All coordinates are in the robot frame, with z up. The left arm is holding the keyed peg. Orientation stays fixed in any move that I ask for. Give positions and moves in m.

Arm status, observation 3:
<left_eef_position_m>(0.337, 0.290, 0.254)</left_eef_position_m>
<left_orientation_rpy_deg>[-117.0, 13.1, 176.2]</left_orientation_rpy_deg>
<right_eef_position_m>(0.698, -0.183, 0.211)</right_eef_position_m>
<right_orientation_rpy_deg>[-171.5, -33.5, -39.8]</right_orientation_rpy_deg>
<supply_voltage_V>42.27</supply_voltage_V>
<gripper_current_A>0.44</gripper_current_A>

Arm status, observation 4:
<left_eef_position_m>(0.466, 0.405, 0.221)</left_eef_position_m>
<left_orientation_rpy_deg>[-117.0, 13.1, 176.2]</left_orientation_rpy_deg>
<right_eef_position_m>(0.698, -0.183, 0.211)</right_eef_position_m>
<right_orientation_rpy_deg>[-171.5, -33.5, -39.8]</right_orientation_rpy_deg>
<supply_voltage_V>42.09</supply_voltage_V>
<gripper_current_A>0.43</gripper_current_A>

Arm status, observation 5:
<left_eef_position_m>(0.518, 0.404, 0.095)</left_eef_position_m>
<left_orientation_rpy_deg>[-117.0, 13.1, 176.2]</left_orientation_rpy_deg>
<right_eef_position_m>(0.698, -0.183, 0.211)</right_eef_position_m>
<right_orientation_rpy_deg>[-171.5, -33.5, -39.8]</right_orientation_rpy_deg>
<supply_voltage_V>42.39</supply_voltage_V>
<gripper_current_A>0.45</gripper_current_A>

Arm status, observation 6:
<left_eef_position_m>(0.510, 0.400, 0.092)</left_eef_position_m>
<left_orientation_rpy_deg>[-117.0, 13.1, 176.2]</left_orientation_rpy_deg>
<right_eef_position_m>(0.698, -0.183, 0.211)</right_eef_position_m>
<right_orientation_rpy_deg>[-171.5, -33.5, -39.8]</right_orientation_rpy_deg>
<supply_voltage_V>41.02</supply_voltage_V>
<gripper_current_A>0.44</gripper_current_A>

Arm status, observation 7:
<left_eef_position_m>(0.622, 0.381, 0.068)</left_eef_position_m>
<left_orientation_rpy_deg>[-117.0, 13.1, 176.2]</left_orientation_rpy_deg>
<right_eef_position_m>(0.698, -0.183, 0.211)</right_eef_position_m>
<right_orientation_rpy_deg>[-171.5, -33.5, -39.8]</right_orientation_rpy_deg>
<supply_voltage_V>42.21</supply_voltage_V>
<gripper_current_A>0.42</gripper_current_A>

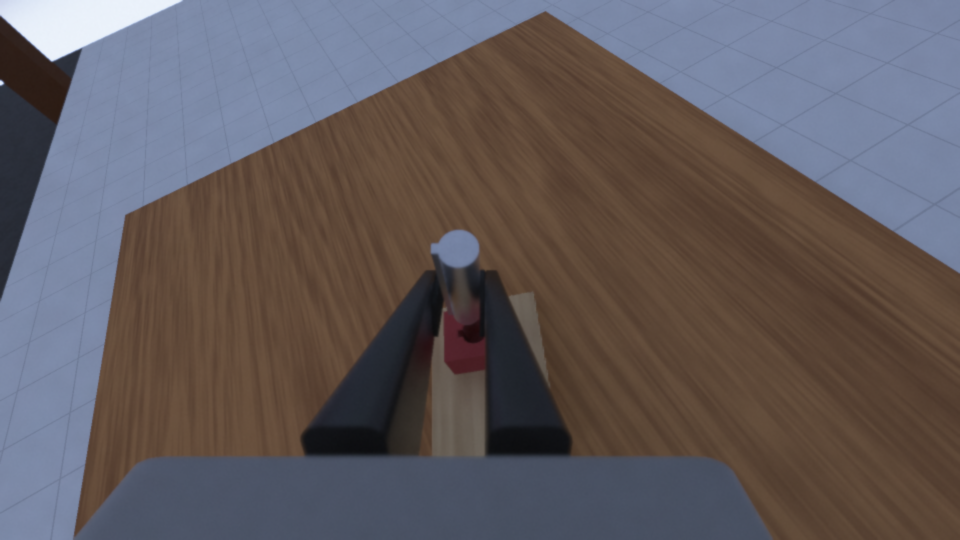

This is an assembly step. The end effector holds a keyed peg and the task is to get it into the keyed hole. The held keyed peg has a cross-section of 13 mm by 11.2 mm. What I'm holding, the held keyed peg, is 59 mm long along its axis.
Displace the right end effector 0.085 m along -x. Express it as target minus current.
(-0.085, 0.000, 0.000)
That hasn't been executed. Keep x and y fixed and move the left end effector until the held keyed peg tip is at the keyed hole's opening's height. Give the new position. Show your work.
Now at (0.622, 0.381, 0.068)
Move by (0.000, 0.000, -0.019)
x: 0.622 + 0.000 = 0.622
y: 0.381 + 0.000 = 0.381
z: 0.068 - 0.019 = 0.049
So: (0.622, 0.381, 0.049)
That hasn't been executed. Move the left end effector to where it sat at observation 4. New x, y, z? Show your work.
Now at (0.622, 0.381, 0.068)
Move by (-0.156, 0.024, 0.153)
x: 0.622 - 0.156 = 0.466
y: 0.381 + 0.024 = 0.405
z: 0.068 + 0.153 = 0.221
So: (0.466, 0.405, 0.221)
